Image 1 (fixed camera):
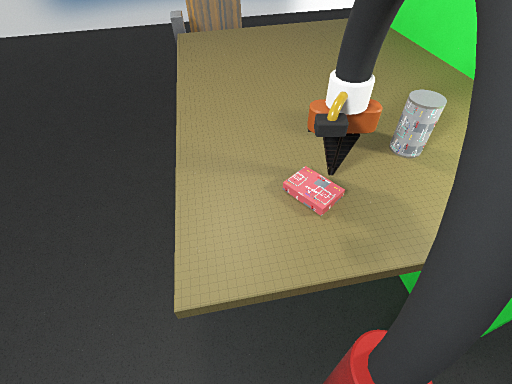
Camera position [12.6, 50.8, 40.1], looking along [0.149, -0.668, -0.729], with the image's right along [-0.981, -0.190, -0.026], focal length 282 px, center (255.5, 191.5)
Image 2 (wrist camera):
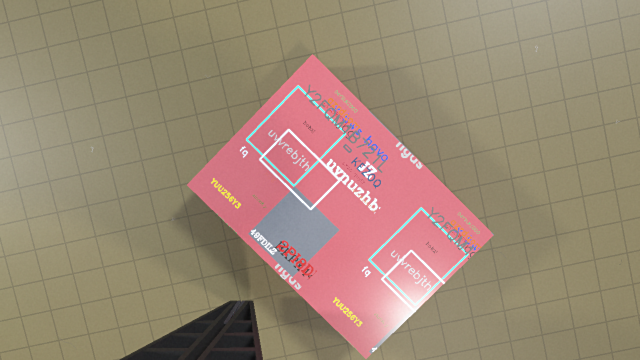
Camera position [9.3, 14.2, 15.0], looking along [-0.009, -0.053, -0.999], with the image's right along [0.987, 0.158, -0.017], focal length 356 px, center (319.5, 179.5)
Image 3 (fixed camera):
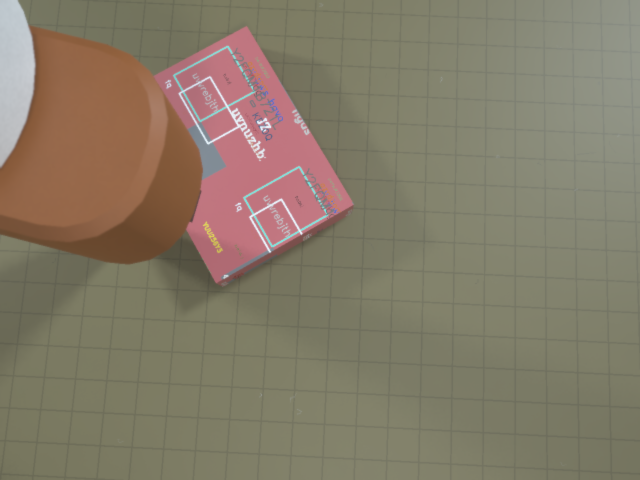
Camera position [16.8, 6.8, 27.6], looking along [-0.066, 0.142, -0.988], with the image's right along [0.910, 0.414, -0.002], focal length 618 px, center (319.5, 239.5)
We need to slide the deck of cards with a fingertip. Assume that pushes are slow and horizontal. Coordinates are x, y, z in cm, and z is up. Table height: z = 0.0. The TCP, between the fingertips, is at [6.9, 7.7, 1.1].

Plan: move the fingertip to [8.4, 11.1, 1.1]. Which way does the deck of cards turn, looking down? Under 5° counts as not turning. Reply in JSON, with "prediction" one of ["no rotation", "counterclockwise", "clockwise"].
{"prediction": "clockwise"}

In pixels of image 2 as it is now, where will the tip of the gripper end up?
[291, 235]

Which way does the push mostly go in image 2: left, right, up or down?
up

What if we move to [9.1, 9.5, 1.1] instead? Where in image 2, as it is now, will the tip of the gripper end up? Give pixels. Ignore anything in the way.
[303, 278]

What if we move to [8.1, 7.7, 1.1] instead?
[272, 318]

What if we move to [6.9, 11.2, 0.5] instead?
[257, 224]
